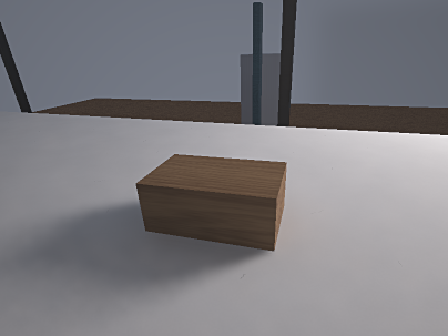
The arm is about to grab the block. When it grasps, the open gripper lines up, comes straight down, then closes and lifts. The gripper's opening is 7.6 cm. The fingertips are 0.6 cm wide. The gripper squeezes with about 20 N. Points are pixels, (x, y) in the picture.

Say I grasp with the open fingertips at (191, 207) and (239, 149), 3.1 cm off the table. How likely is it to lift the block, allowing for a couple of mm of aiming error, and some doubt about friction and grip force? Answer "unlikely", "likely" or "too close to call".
too close to call
